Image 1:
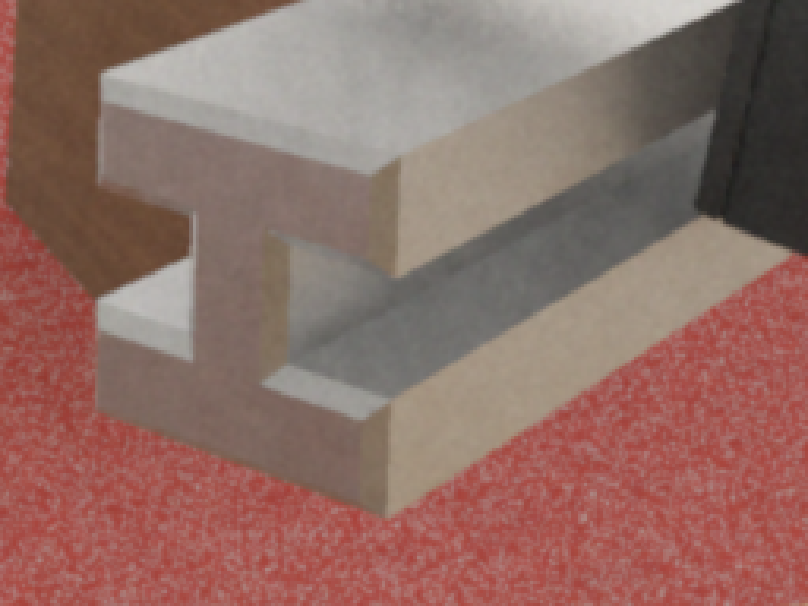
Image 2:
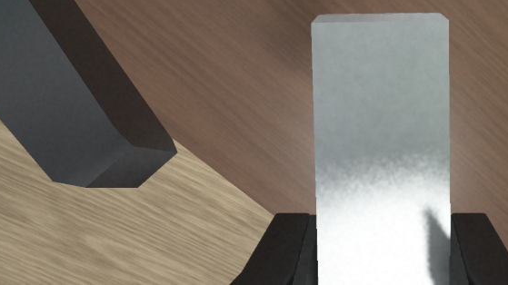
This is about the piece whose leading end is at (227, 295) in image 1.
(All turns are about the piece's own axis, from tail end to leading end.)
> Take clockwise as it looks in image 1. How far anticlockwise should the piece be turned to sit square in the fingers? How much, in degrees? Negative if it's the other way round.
-6
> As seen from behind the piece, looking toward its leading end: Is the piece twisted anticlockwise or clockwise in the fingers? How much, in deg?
Clockwise, 6 deg
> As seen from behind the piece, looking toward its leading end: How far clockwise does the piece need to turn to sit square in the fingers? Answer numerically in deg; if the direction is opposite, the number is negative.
-6
